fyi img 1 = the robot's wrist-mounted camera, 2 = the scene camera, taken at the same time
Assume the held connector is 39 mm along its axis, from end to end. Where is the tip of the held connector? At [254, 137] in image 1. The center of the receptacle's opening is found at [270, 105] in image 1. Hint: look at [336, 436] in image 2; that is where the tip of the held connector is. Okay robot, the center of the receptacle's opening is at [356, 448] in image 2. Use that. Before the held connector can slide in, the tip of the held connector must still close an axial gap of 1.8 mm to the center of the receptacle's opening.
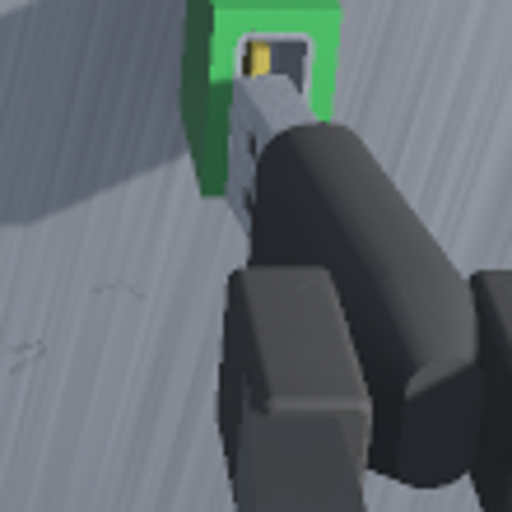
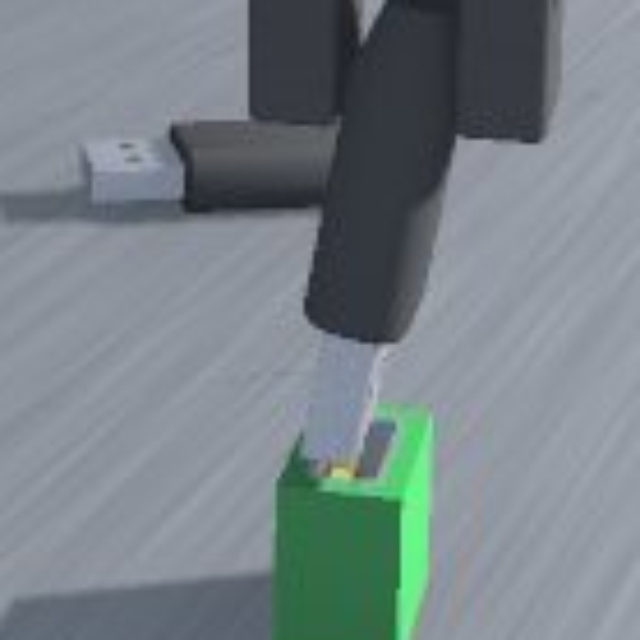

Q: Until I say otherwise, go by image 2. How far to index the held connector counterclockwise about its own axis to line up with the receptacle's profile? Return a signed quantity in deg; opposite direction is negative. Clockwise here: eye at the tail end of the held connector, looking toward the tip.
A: 0

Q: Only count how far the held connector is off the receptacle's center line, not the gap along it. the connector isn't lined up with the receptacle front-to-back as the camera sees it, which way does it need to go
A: back, away from the camera

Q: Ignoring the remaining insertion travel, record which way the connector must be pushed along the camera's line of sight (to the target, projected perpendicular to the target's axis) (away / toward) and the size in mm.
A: Away, 1.8 mm

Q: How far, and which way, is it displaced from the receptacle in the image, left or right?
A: 1.7 mm left

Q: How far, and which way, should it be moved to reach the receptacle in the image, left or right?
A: 1.7 mm right

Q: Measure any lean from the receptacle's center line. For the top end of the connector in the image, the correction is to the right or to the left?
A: left

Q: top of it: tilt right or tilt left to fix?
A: left
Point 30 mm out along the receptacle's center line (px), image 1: [336, 310]
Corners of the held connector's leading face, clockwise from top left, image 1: [233, 75], [286, 71], [275, 196], [224, 200]
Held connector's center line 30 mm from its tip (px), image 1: [388, 343]
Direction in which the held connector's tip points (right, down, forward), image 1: [-0.17, -0.39, 0.91]
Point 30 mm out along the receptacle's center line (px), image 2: [365, 109]
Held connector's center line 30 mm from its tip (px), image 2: [404, 103]
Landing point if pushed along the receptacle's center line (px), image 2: [336, 456]
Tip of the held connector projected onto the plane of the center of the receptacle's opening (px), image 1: [251, 126]

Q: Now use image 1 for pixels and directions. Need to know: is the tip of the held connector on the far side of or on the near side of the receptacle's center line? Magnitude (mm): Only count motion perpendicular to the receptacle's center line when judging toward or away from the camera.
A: Far side, 1.5 mm

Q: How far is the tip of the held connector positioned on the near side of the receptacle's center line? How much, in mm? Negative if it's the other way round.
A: -1.5
